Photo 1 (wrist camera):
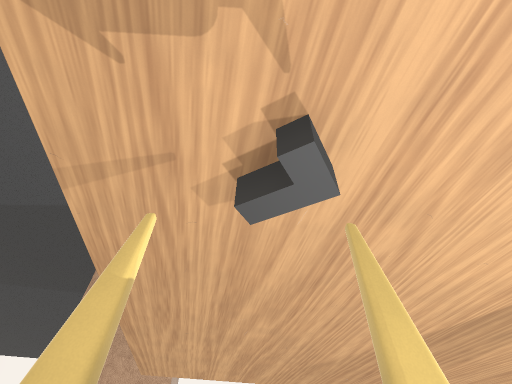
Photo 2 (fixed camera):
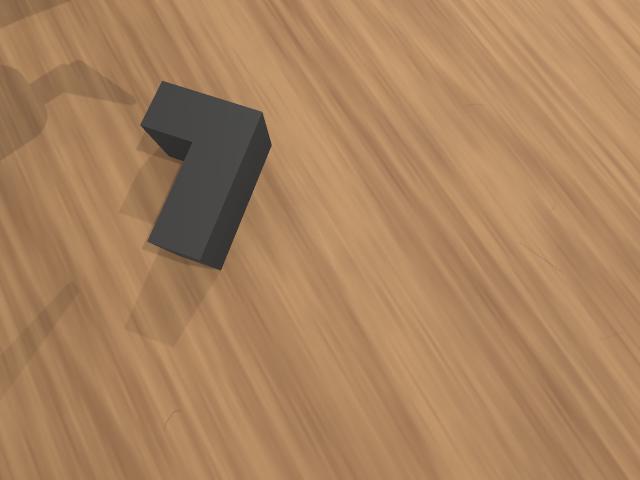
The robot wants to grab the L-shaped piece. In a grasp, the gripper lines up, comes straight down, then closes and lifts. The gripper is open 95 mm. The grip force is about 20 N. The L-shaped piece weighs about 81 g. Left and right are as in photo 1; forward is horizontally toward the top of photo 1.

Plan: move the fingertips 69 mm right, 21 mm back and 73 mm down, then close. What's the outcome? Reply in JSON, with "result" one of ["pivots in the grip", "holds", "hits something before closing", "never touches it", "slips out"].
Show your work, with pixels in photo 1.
Open fingertips: [285, 161] and [413, 168]
Their height above the table: 17 mm
Way in: clear.
The fingers overlap it by 17 mm from their tips.
Width at the pads: 26 mm
Once gripped, the pads press on it about 10° from head-on.
Weight: about 81 g
Center of mass: [288, 176], 19 mm horizontally from the middle of where it's gripped
The pads can hold that.
Answer: {"result": "holds"}

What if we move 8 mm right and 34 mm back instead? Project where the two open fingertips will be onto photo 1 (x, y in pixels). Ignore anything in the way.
[184, 254] and [346, 262]

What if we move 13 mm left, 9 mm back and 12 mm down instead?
[143, 210] and [314, 218]

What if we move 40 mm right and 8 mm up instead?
[235, 230] and [433, 240]

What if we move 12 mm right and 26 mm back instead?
[189, 246] and [357, 254]

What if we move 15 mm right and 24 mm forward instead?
[174, 180] and [391, 192]

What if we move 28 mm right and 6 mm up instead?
[209, 226] and [405, 236]
